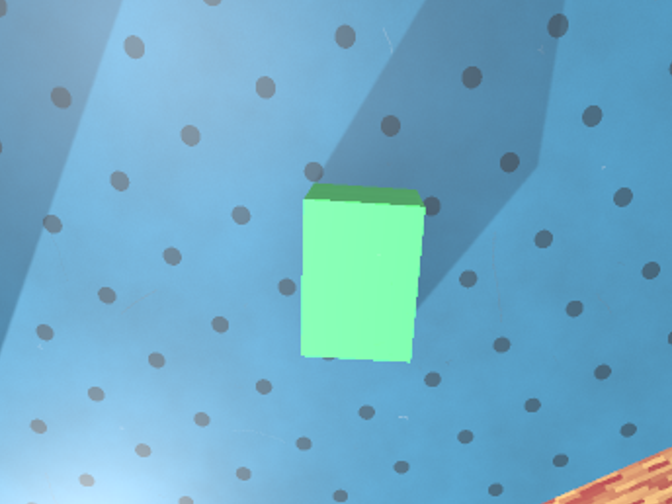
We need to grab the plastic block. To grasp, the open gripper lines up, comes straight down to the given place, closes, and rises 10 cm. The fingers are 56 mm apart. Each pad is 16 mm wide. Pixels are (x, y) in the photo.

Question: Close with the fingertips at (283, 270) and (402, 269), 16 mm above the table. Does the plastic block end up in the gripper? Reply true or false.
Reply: false
